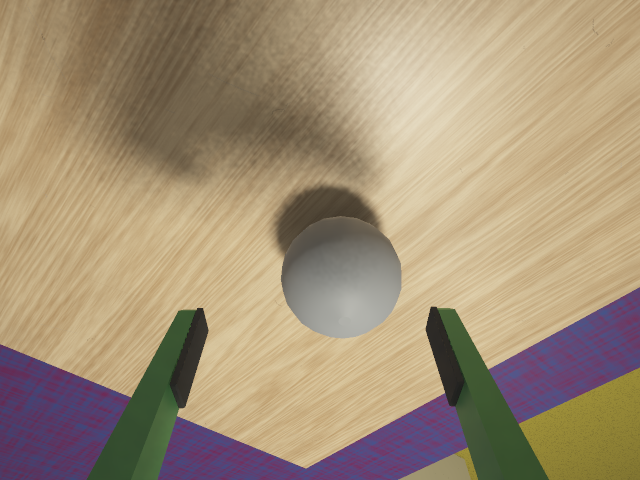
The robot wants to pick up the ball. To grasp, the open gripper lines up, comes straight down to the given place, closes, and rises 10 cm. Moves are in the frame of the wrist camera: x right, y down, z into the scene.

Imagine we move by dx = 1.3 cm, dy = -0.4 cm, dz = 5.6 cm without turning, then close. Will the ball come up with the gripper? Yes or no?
Yes

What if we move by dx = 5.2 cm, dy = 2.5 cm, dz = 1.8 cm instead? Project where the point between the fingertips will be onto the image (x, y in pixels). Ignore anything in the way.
(441, 368)

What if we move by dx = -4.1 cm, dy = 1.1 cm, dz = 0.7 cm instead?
(214, 341)

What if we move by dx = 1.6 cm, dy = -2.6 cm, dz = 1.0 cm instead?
(357, 248)

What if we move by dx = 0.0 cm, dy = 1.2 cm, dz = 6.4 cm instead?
(318, 315)
